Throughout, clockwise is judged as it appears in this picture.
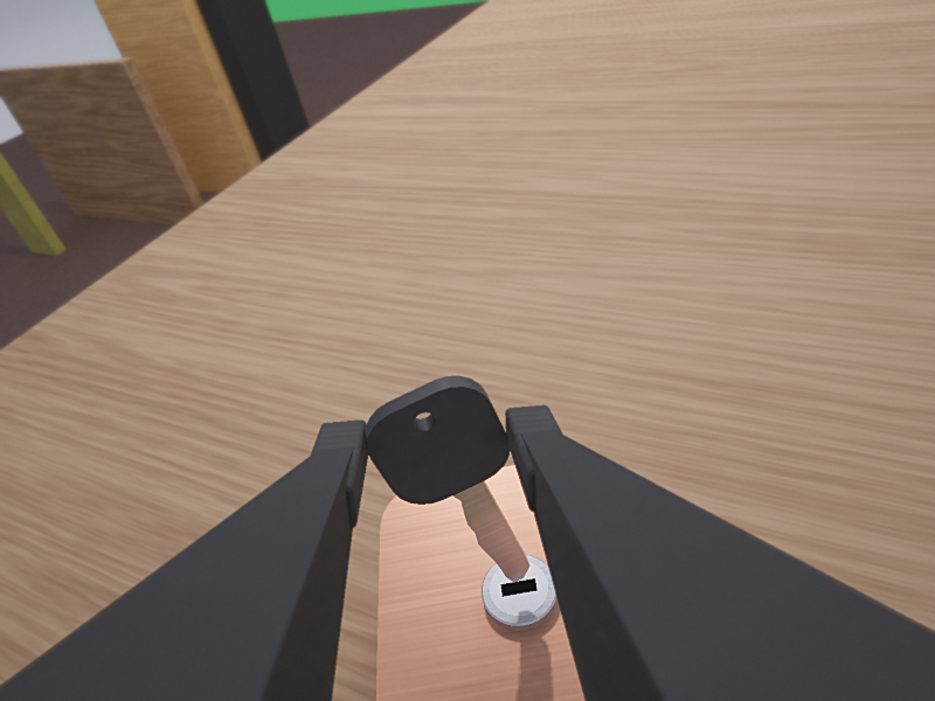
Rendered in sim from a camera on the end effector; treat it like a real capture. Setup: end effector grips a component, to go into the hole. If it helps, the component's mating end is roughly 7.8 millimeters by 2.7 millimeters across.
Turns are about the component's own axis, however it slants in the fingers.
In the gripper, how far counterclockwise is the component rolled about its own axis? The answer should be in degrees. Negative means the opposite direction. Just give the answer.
8
